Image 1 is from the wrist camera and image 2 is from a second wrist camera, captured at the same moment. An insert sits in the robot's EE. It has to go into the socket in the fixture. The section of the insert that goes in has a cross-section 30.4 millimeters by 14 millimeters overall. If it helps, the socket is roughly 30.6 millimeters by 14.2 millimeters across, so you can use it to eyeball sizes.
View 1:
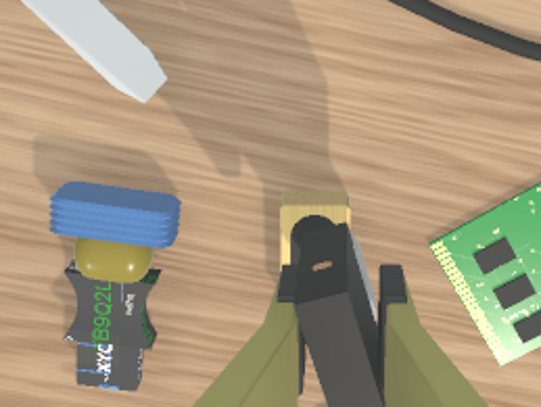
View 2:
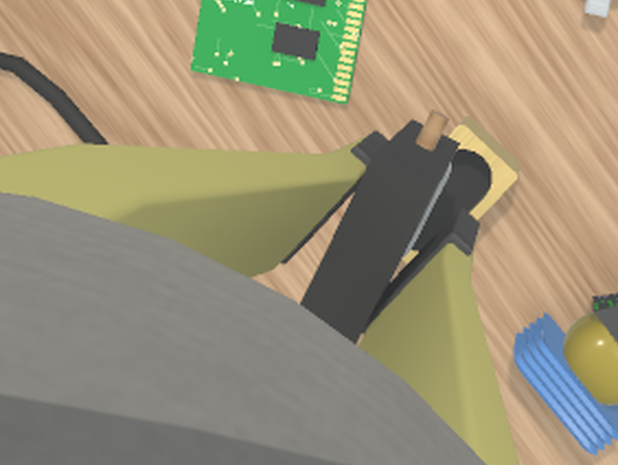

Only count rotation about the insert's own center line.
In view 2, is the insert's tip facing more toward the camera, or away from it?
away

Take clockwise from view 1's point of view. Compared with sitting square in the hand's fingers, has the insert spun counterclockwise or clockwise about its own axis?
counterclockwise

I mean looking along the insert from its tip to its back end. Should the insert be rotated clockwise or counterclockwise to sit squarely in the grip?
counterclockwise
